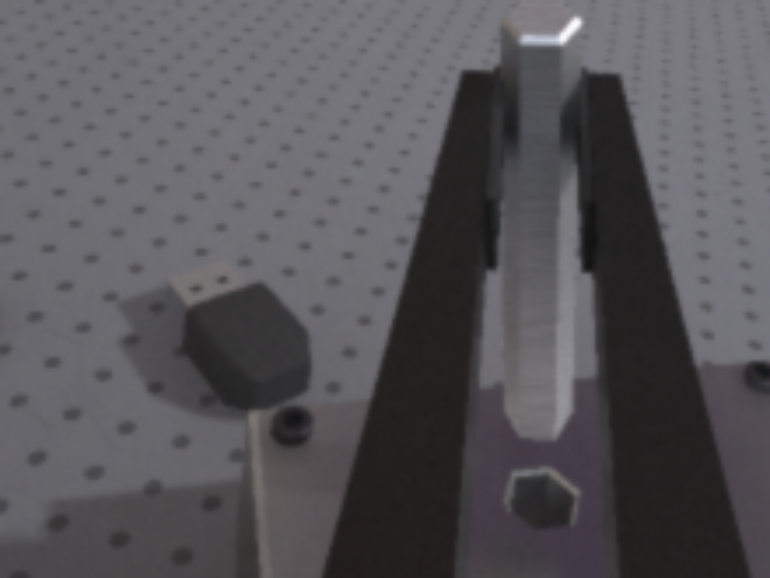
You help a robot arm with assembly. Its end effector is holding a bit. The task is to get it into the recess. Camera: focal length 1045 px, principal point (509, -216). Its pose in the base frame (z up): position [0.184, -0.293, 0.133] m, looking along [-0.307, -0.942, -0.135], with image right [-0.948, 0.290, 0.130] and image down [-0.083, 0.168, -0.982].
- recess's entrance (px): (542, 497)
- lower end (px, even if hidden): (538, 413)
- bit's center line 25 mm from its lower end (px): (539, 273)
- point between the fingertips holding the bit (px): (540, 99)
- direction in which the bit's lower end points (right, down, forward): [0.00, 0.93, 0.38]
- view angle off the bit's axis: 37 deg
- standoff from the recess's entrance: 11.2 mm
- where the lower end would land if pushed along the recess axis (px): (526, 487)

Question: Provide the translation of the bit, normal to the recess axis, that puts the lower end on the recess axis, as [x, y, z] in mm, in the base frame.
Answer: [-1.6, 1.8, 0.0]

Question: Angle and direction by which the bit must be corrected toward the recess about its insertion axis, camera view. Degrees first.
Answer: 18° counterclockwise

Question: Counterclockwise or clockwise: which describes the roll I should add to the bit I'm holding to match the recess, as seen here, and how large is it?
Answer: Counterclockwise, 18°.

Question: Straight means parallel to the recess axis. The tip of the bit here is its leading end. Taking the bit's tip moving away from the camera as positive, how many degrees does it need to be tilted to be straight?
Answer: -15°

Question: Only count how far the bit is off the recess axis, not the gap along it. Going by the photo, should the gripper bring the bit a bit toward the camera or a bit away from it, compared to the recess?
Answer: A bit toward the camera, 1.0 mm.

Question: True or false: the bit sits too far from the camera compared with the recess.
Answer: True

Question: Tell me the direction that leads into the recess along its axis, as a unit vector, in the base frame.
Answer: [0.00, 0.00, -1.00]

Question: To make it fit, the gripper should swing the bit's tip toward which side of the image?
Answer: Left

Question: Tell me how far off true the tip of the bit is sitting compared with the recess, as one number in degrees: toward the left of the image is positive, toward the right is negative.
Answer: -5°
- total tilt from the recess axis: 16 deg
